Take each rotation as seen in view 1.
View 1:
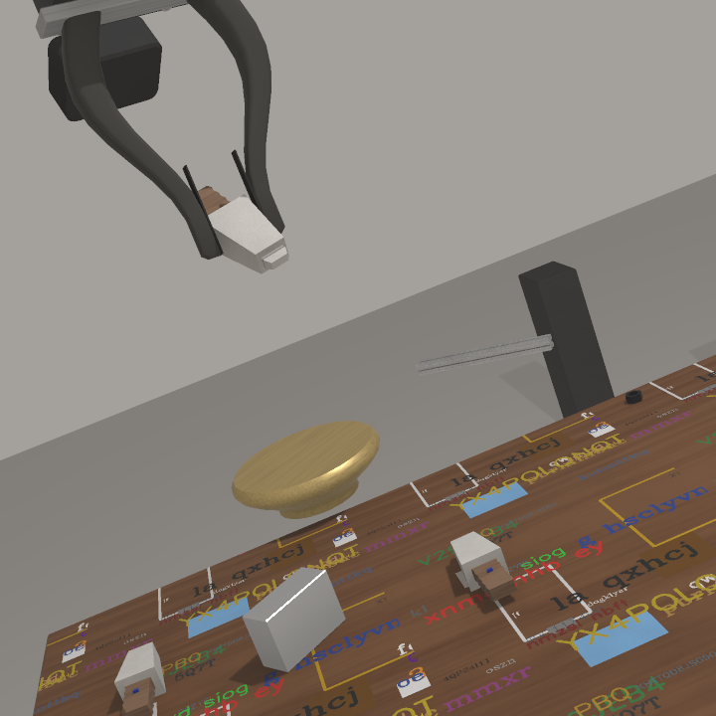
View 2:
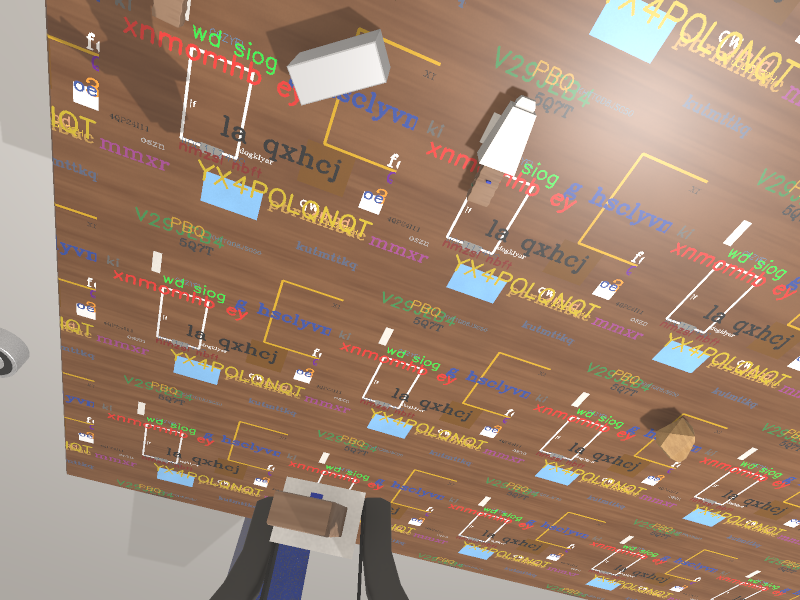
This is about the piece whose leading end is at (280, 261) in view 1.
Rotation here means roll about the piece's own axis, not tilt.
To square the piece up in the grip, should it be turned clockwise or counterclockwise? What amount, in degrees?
11° clockwise
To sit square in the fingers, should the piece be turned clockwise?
yes
